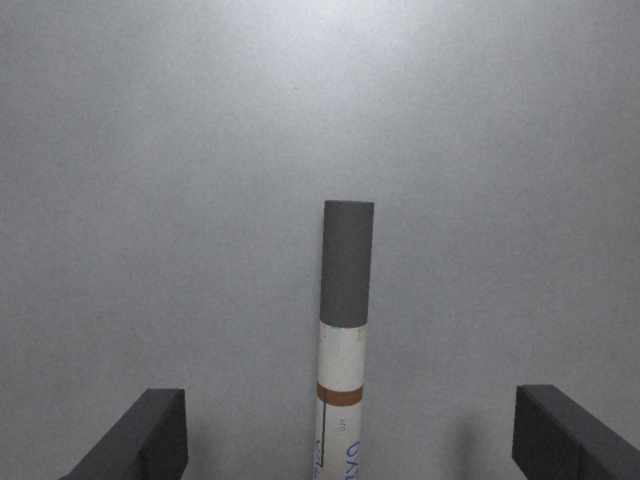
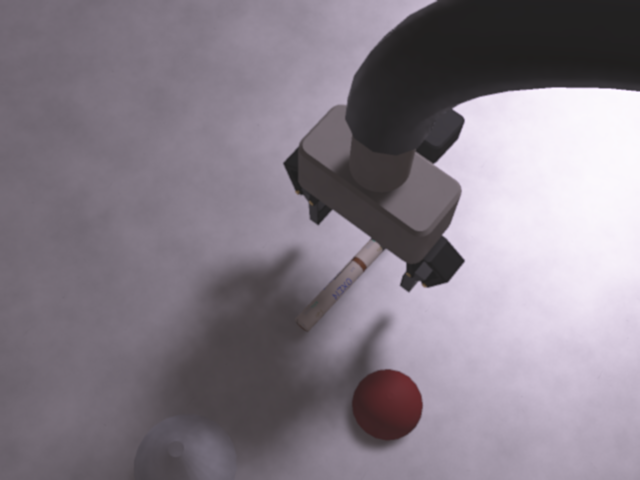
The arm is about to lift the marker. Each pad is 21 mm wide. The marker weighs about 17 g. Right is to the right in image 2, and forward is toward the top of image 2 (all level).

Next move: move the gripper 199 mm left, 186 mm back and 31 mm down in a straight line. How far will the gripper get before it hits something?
About 201 mm
